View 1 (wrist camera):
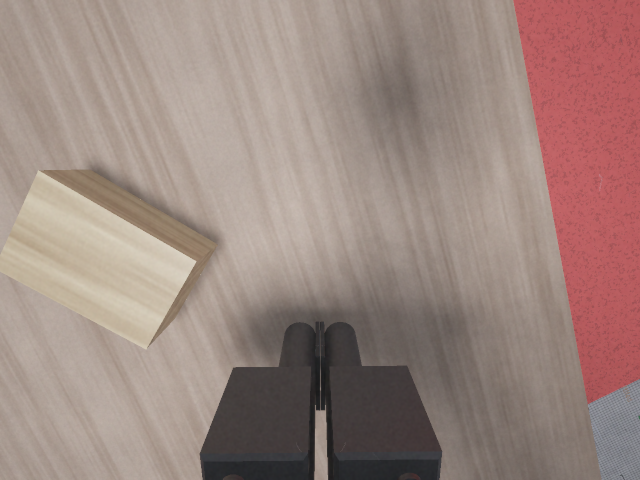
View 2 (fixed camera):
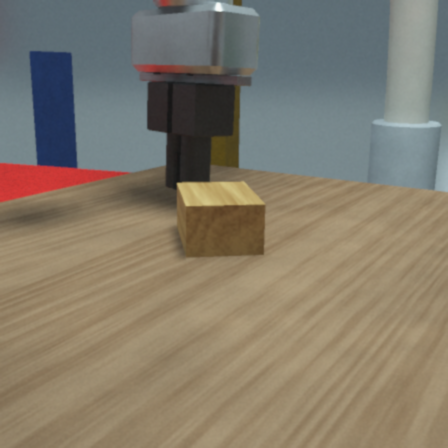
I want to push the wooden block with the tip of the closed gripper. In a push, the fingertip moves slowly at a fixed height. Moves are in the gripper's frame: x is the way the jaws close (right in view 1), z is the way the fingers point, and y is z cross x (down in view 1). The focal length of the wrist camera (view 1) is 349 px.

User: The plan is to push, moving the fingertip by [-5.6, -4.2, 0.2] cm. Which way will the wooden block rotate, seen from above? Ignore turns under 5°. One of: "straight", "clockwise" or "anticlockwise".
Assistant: anticlockwise

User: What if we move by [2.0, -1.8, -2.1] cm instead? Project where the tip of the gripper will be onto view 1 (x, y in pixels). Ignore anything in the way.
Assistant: [380, 332]
